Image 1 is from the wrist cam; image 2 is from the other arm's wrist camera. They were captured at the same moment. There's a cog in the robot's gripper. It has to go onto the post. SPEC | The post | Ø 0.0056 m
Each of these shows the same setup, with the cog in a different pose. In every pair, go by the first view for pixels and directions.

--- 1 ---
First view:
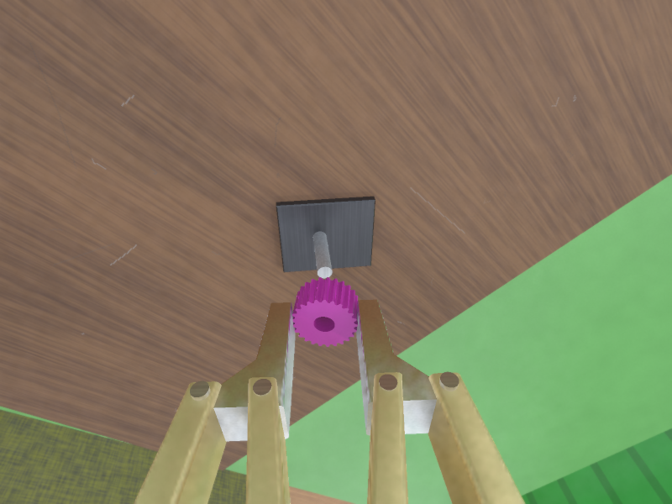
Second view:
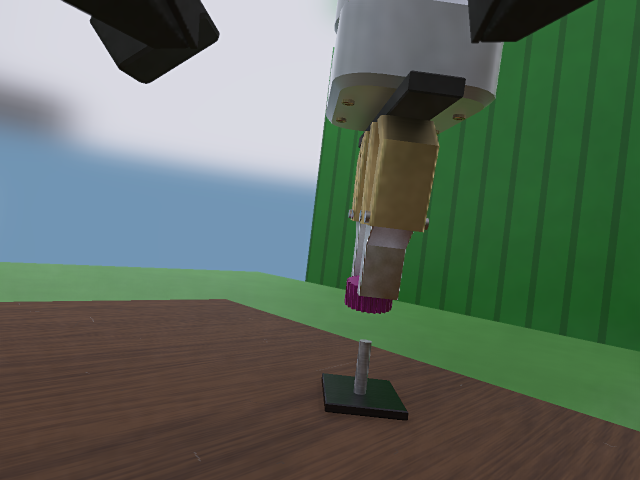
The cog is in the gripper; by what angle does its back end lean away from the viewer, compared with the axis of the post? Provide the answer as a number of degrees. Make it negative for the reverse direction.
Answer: -2.4
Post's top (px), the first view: (324, 272)
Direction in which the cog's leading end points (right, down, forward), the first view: [0.08, -0.59, 0.80]

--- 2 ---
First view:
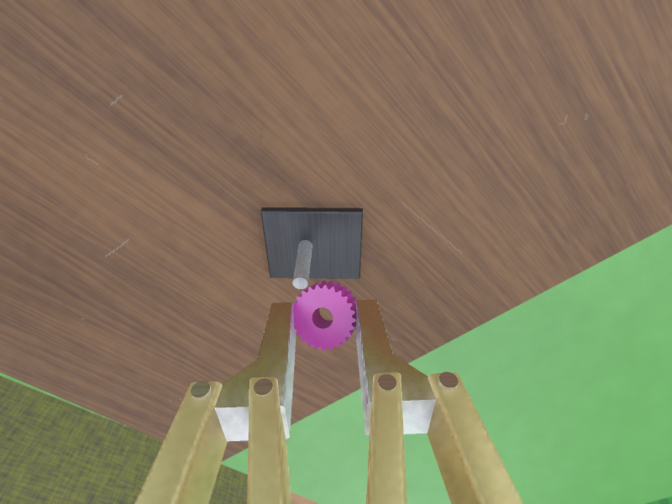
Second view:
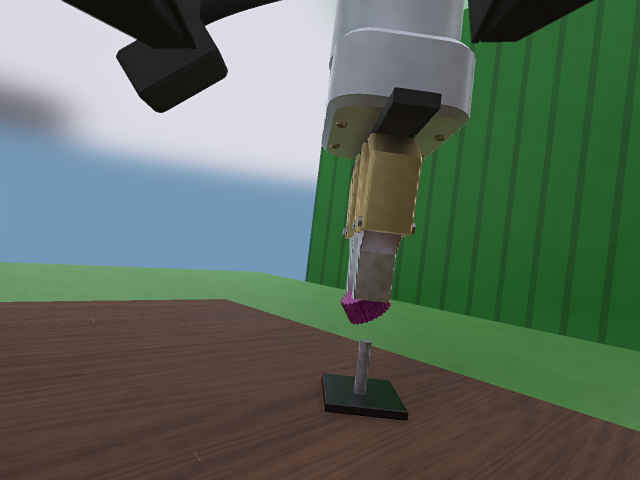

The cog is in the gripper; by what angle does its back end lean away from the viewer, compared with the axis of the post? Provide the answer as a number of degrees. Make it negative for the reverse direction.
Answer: -32.1
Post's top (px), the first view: (300, 283)
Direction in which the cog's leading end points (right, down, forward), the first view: [0.18, -0.07, 0.98]

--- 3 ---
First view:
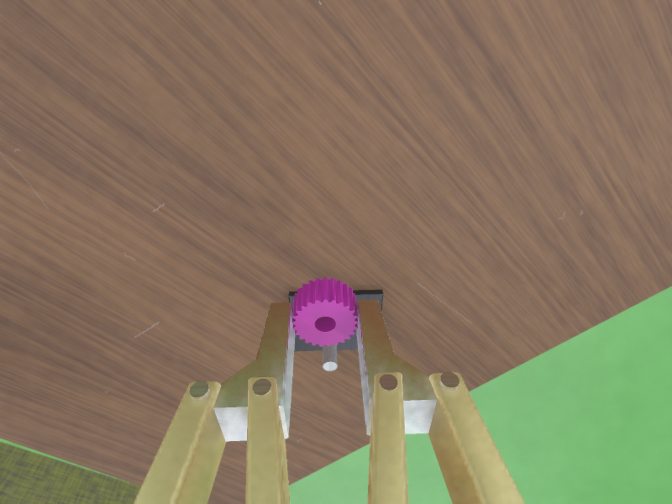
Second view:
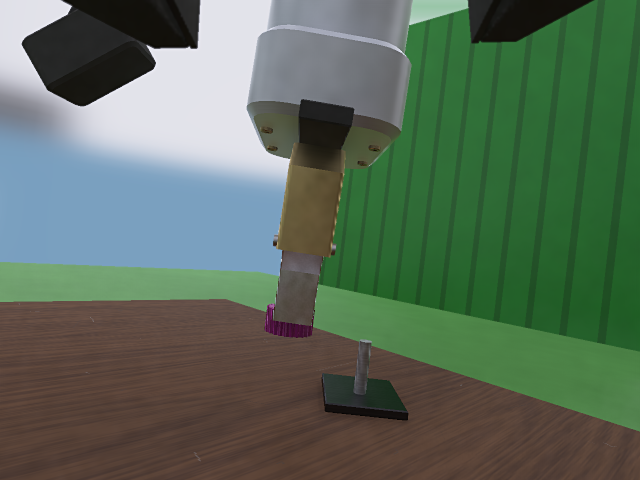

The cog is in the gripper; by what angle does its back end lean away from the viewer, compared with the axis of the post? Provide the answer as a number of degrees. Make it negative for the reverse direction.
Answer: 0.0
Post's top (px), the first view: (330, 366)
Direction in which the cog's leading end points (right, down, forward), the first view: [-0.04, -0.58, 0.81]
